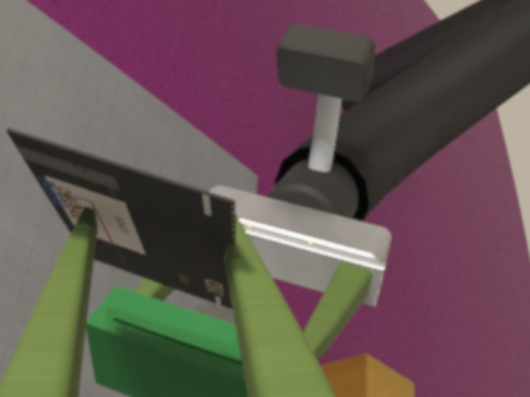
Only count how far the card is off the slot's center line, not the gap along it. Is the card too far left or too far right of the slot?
left
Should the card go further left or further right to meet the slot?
right
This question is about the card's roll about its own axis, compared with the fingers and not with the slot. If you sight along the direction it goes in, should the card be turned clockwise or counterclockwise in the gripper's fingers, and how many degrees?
Counterclockwise, 24 degrees
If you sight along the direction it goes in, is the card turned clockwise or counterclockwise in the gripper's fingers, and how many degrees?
Clockwise, 24 degrees
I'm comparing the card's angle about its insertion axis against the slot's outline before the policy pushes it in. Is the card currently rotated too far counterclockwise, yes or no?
Yes.
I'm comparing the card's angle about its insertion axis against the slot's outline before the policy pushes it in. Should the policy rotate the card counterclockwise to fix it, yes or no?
No.
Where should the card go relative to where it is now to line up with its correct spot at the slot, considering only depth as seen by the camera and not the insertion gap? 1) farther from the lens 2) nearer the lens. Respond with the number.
1
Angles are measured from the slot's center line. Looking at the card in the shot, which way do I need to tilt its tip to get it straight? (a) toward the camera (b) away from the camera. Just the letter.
a
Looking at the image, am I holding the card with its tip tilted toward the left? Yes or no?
No
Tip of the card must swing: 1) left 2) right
1
